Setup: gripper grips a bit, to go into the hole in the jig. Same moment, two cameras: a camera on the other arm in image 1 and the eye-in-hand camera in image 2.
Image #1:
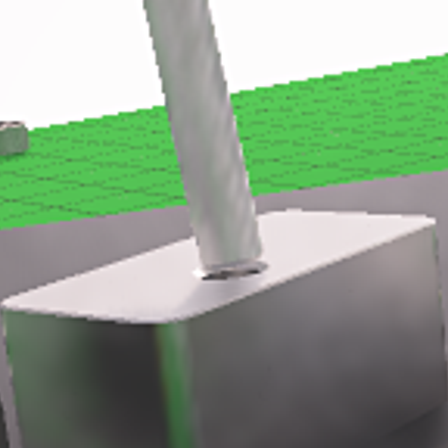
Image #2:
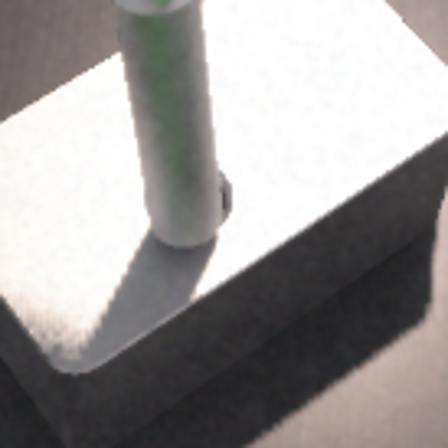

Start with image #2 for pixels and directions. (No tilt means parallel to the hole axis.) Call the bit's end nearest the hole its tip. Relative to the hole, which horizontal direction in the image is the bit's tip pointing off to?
Right
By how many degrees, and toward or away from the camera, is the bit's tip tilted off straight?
7.2 degrees, toward the camera.
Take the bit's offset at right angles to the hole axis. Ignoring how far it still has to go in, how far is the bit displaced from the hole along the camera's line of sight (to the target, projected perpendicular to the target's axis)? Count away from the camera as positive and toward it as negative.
-3.7 mm
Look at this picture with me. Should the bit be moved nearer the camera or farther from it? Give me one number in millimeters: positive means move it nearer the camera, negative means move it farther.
-3.7 mm
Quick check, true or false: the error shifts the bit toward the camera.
True
